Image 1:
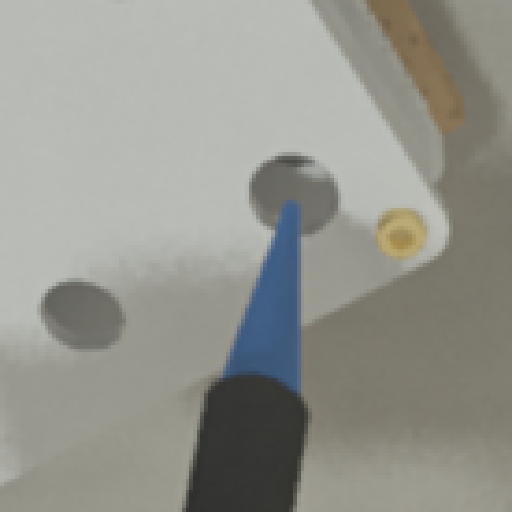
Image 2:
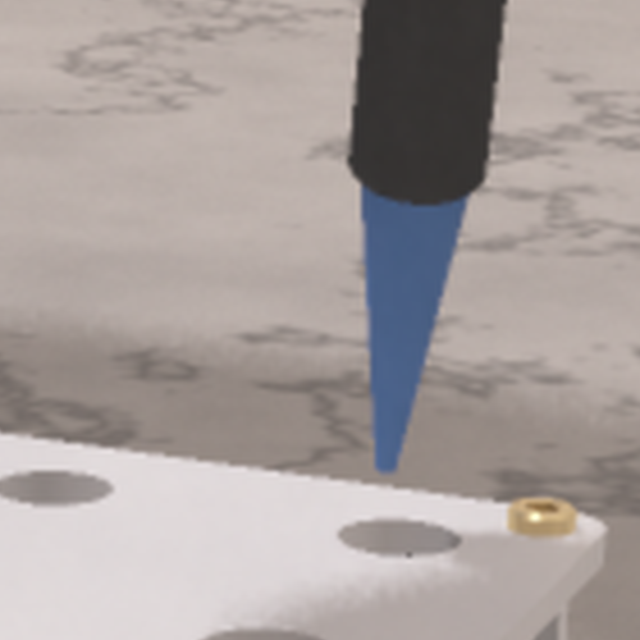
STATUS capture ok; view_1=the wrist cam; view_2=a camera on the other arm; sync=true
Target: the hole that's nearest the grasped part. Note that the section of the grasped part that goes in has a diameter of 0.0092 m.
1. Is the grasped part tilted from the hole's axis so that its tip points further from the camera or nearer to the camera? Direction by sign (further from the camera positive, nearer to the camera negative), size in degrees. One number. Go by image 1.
-13
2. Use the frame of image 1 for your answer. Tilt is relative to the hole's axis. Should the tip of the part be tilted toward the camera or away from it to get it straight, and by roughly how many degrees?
Away from the camera, 13°
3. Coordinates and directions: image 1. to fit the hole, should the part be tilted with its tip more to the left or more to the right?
left
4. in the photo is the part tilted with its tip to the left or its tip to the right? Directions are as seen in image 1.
right
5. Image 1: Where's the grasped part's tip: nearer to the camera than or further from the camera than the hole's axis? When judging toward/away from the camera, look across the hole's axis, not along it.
Nearer
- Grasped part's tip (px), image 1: [291, 207]
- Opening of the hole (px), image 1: [293, 196]
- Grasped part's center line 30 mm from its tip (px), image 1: [254, 422]
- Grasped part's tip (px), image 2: [385, 468]
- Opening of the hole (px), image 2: [399, 537]
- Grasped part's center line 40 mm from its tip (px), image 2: [431, 35]
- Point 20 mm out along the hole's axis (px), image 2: [409, 311]
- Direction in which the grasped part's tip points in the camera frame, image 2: [-0.10, 0.86, 0.50]
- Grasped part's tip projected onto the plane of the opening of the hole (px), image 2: [382, 530]
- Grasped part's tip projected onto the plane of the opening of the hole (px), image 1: [293, 178]
